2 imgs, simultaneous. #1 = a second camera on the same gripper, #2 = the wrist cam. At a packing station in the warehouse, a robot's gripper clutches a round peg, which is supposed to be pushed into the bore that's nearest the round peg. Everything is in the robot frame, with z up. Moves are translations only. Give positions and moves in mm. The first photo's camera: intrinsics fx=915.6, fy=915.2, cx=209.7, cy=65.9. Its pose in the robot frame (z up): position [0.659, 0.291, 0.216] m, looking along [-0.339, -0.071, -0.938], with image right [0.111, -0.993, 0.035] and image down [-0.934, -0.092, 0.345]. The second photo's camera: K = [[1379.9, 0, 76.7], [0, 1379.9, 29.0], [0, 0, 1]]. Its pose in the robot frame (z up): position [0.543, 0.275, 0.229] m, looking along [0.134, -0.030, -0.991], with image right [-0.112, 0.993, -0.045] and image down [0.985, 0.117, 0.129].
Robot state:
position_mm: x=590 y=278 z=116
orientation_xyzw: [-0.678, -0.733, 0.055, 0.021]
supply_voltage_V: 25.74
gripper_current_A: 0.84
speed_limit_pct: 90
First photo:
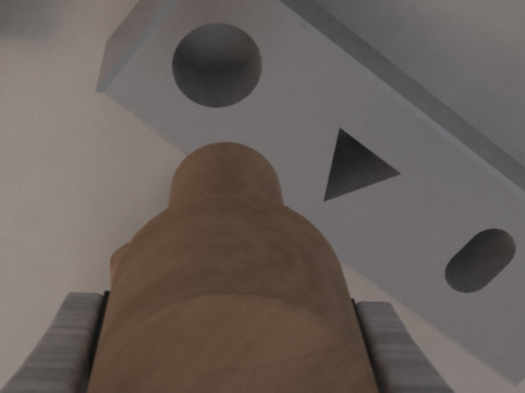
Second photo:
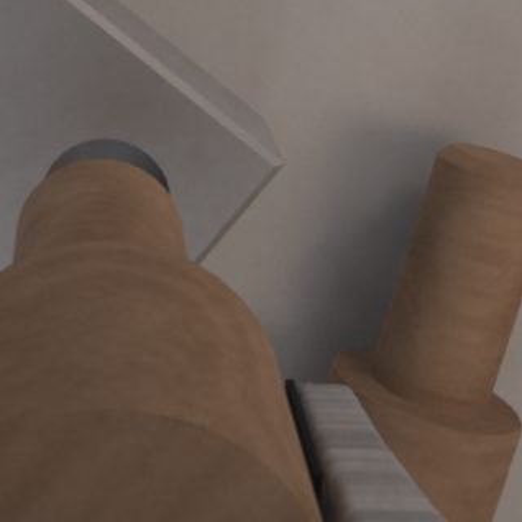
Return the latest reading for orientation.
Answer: [-0.678, -0.733, 0.055, 0.021]

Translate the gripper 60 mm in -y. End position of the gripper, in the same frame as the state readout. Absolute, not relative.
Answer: x=590 y=218 z=116
